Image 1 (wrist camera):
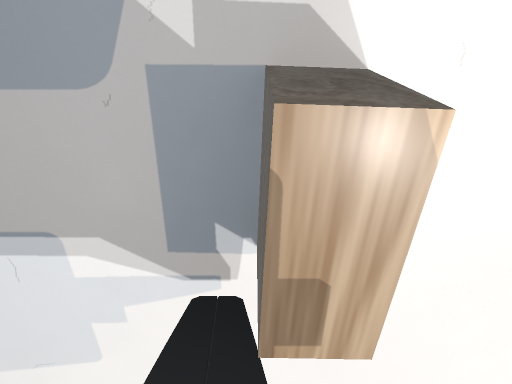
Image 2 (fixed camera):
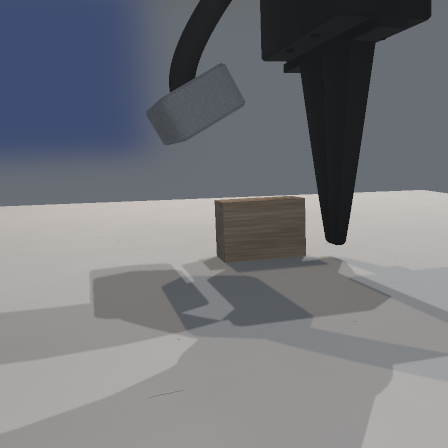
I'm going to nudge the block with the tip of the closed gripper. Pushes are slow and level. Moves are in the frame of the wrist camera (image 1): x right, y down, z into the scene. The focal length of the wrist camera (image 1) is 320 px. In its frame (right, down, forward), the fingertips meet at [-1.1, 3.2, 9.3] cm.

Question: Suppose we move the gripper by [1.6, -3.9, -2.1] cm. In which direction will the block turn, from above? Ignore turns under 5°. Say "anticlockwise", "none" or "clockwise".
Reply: none

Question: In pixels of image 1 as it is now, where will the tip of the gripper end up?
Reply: [278, 161]

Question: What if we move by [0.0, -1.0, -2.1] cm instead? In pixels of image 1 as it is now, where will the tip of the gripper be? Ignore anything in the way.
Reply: [207, 286]

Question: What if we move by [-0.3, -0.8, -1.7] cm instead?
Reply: [197, 293]

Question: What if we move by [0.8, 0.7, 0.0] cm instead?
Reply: [245, 326]

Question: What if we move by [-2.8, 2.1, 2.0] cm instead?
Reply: [144, 341]
